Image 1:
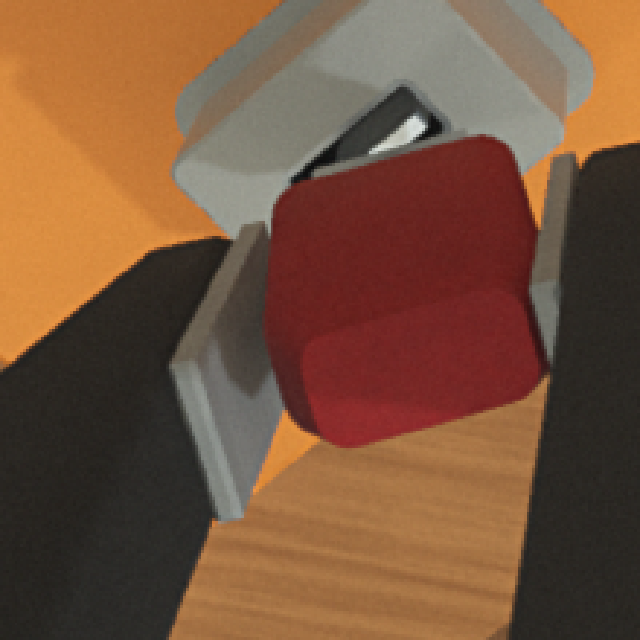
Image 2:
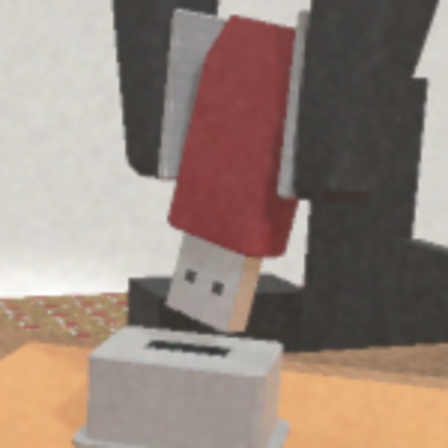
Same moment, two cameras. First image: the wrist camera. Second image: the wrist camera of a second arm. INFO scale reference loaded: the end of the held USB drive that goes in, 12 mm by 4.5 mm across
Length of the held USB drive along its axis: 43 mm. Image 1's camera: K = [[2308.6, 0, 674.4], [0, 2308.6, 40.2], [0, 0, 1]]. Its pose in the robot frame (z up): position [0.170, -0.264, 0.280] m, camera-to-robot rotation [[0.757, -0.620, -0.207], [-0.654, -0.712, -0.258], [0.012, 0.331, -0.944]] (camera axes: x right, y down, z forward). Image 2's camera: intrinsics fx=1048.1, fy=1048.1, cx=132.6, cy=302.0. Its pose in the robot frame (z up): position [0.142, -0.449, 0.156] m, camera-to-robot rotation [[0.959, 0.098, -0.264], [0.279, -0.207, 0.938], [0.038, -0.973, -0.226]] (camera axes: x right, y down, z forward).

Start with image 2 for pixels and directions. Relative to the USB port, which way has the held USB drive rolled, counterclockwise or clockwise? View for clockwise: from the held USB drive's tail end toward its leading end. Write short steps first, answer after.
Across its leading end, its midline runs from (174, 304) to (235, 332)
Matched to the USB port, that would run from (166, 306) to (243, 329)
So it's rolled about 28° clockwise
Answer: clockwise
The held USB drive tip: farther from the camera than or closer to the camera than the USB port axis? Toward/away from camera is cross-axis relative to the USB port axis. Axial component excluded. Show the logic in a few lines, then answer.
Image 2: leading end at (204, 318), USB port at (188, 348)
Image 1: leading end at (397, 175), USB port at (366, 154)
Let g be the gap along the axis, d the offset away from image 2's camera, and s the offset to the right in image 2
s ≈ 2.1 mm
In image 2 it looks 4.5 mm out along the axis: 0.96 g + 0.27 d = 4.5
In image 1 it looks 2.7 mm across the axis (right is positive): -0.94 d + 0.33 s = 2.7
Solving: g = 5.3 mm, d = -2.1 mm
Answer: closer
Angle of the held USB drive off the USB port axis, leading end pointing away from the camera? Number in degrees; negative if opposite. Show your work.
If it were straight, the held USB drive would be seen about 76° from end-on
It's seen about 75° from end-on
Its tail end leans 76 - 75 = 1° closer to the camera, so its leading end points farther from the camera
Answer: 1
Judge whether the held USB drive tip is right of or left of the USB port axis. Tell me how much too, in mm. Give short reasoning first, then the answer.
Leading end at (204, 318), USB port at (188, 348)
Gap along the axis ≈ 5.2 mm
Pushed straight in, it lands at (202, 352)
Its miss has a component of 14.4 px right
Scale that way ≈ 6.71 px/mm
Offset = 14.4 / 6.71 = 2.1 mm
Answer: right, 2.1 mm
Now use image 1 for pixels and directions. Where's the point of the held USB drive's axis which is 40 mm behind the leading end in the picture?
(419, 352)
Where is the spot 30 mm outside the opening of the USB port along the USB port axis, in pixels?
(314, 328)
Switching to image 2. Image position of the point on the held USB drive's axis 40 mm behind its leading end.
(273, 45)
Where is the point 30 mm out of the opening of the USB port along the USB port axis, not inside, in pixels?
(198, 147)
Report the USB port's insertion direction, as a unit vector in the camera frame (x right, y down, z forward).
[-0.04, 0.97, 0.23]
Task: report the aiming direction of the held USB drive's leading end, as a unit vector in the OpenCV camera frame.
[-0.22, 0.94, 0.26]
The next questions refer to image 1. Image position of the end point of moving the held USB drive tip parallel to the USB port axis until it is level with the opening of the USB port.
(404, 149)
